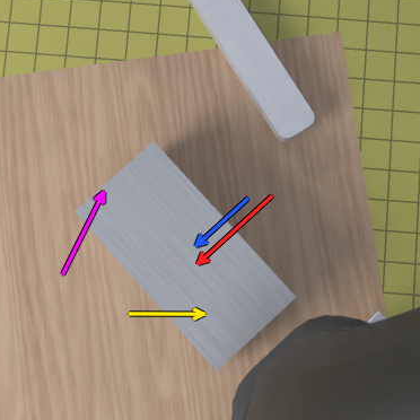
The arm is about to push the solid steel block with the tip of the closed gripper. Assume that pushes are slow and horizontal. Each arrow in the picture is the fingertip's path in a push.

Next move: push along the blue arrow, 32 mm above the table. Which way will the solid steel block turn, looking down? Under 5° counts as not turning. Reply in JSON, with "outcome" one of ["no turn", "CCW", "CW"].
{"outcome": "no turn"}
